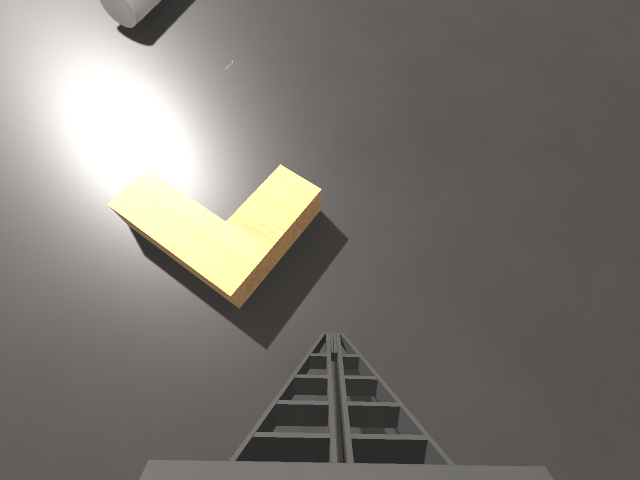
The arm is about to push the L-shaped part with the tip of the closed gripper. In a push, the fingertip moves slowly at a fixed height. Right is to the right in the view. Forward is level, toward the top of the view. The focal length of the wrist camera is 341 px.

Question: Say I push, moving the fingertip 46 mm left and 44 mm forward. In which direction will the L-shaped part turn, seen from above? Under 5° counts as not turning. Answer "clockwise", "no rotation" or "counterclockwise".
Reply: no rotation
